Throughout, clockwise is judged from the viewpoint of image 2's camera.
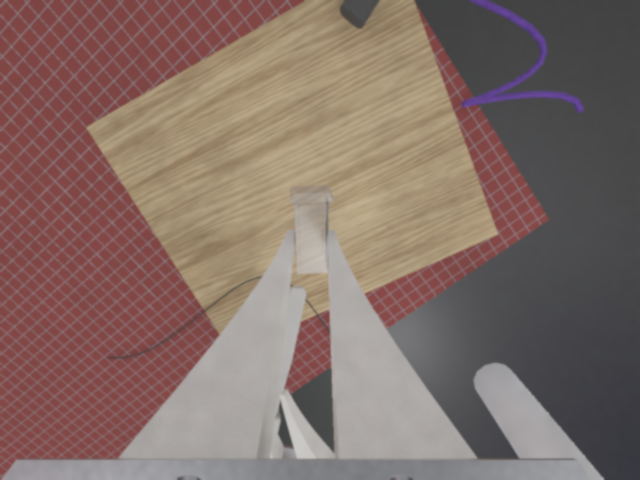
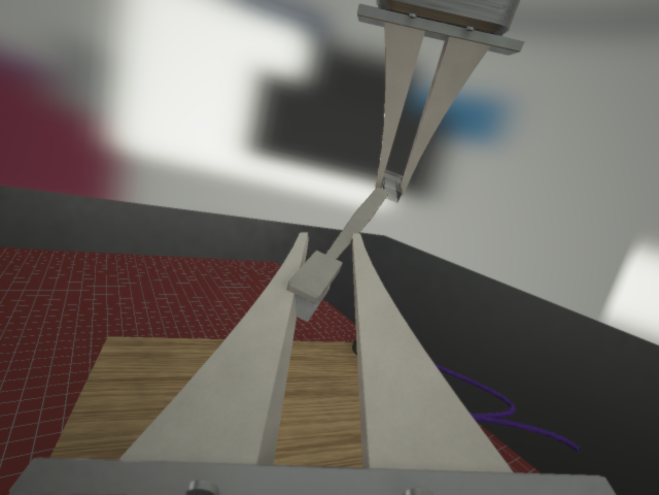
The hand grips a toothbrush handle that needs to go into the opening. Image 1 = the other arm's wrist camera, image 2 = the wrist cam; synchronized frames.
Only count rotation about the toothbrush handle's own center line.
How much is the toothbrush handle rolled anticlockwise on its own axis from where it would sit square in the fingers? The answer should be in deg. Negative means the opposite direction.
-18
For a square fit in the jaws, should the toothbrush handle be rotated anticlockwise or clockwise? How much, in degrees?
anticlockwise, 18°
